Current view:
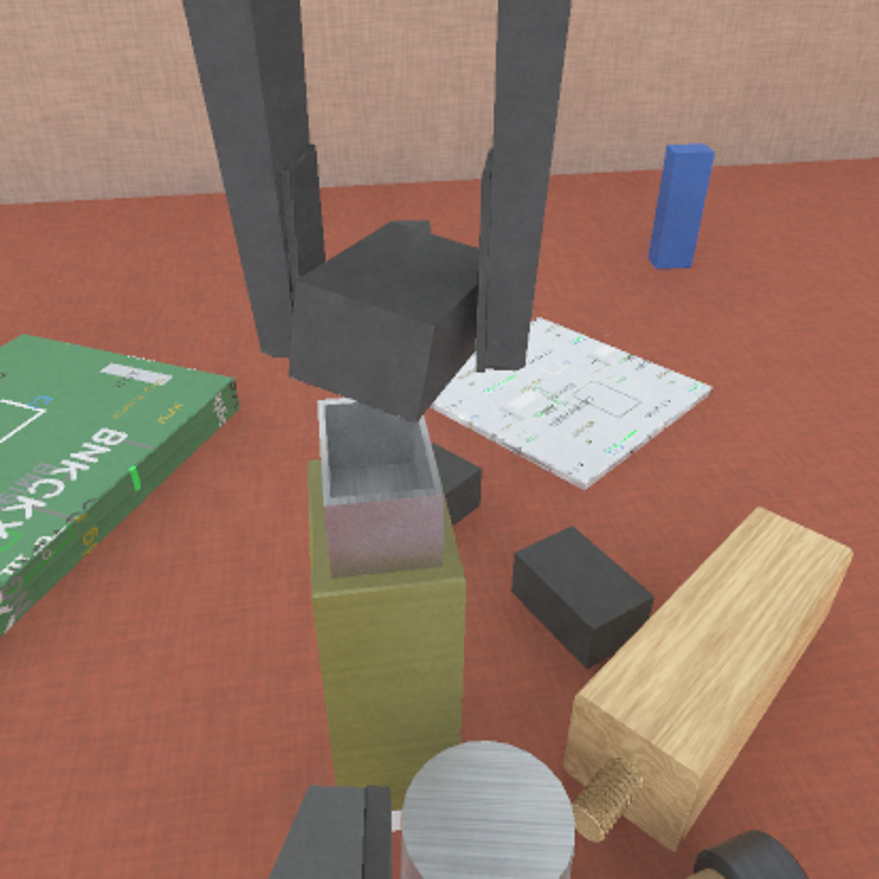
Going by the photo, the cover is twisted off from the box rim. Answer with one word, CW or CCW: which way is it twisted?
CW

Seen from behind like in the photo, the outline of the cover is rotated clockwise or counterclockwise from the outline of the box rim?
clockwise

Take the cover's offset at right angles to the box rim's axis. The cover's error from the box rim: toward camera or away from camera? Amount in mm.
Away from camera, 5 mm.

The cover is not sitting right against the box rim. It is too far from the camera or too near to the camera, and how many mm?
Too far from the camera, by 5 mm.

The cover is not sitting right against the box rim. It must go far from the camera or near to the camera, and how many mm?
Near to the camera, by 5 mm.

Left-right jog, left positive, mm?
4 mm

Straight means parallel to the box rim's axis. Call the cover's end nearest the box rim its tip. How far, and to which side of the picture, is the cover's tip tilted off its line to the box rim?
10° to the left

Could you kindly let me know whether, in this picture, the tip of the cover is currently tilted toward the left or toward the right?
The tip is tilted toward the left.

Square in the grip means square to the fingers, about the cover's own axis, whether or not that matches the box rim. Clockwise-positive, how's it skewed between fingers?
+14°
